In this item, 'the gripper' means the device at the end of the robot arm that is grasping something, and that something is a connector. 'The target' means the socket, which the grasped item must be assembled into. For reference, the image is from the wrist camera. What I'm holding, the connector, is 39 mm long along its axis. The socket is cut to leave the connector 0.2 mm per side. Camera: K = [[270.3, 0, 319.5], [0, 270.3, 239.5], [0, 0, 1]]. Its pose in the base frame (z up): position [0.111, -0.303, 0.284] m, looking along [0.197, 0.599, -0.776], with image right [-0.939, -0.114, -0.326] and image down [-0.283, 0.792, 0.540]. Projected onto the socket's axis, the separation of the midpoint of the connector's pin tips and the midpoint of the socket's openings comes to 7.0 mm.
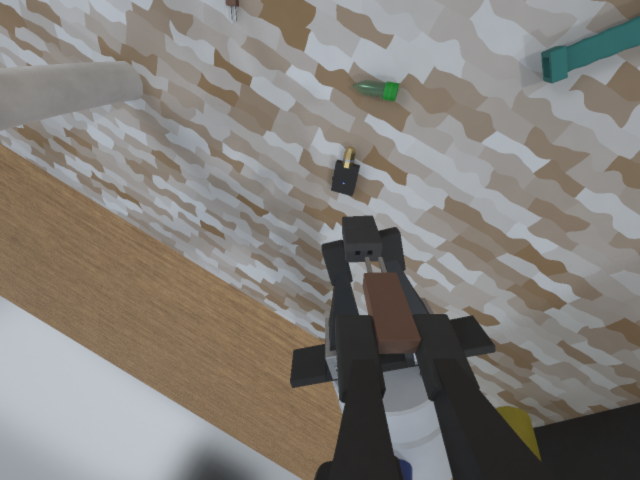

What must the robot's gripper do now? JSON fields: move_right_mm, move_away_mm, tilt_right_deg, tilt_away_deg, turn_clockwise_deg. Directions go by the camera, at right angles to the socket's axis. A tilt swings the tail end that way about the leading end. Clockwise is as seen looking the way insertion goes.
{"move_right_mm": -3.0, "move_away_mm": 1.8, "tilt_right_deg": 0, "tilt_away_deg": 0, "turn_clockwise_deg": -2}
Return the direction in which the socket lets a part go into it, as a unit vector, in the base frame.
[0.33, 0.06, -0.94]
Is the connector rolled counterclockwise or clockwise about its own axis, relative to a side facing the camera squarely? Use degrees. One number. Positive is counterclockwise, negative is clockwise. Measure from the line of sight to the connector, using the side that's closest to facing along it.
-18
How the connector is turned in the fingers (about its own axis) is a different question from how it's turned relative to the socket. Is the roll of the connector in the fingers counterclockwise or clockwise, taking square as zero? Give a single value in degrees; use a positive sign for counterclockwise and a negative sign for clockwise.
0
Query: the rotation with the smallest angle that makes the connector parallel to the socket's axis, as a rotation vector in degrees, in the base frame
[0, 0, 0]
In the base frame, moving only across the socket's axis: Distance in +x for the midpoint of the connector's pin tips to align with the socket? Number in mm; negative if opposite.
1.9
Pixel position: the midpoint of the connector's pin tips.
(373, 258)
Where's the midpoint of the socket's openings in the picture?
(364, 253)
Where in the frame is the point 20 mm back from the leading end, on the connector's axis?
(383, 296)
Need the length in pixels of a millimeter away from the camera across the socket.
1.9
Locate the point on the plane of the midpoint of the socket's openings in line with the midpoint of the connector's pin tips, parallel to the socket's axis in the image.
(370, 248)
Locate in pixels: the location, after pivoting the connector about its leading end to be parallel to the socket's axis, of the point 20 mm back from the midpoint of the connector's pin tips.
(383, 296)
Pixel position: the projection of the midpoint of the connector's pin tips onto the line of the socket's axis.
(366, 263)
